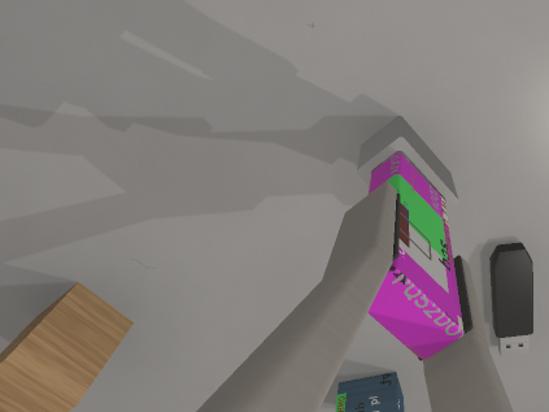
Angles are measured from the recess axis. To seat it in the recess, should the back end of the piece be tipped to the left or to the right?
right
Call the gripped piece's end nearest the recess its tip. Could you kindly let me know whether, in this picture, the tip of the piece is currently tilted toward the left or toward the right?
The tip is tilted toward the right.
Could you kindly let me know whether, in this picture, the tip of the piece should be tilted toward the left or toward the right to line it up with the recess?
The tip should be tilted toward the left.
